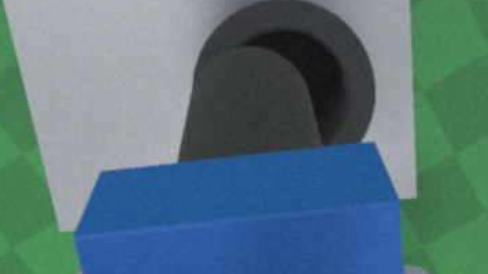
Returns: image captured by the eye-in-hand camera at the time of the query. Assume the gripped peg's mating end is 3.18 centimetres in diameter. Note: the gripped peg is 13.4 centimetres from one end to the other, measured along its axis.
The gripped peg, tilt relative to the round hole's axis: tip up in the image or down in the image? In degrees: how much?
Down, 1°
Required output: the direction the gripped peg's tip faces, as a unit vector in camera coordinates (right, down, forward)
[-0.07, -0.49, 0.87]
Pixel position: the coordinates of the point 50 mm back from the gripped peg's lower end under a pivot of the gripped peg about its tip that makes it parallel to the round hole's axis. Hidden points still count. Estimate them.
(243,168)
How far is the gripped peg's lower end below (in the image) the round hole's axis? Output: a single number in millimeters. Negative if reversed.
1.5
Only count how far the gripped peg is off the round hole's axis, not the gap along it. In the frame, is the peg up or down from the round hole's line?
It's down from the line in the frame.
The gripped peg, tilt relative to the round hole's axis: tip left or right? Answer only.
Left
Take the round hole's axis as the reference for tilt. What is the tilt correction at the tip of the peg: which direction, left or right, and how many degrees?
Right, 2°
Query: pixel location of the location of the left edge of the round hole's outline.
(221,96)
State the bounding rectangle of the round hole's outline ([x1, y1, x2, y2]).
[221, 31, 346, 157]
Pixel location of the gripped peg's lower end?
(250,106)
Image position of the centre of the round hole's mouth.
(284,96)
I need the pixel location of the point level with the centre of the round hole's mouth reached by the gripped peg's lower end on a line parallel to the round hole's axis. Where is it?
(250,102)
